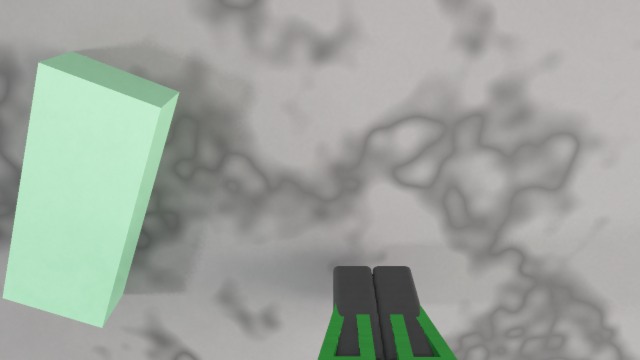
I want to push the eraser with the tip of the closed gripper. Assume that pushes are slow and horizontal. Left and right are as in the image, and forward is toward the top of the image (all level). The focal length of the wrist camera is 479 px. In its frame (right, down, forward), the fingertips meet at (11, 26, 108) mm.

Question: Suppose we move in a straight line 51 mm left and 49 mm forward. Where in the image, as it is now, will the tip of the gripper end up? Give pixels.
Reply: (104, 78)

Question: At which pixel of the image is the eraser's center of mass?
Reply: (87, 198)

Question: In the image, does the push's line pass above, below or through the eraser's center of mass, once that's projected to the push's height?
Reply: Above it

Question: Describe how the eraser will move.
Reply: It slides, and turns counterclockwise by about 35° (seen from above).

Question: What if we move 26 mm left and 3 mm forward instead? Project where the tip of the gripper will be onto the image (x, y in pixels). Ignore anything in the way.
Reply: (255, 285)

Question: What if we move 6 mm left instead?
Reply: (342, 295)

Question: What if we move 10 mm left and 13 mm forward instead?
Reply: (326, 249)
